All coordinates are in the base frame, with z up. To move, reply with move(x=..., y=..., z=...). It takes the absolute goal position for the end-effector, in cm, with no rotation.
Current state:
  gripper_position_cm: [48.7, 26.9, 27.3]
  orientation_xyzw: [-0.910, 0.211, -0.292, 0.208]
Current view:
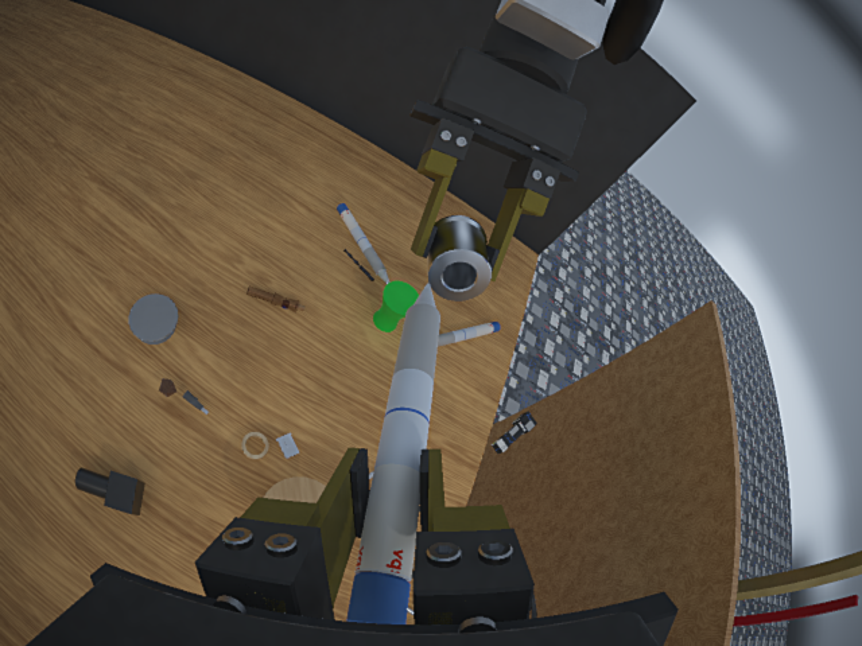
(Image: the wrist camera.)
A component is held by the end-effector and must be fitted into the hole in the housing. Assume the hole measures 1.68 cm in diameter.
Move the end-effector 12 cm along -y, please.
move(x=48.7, y=14.9, z=27.3)
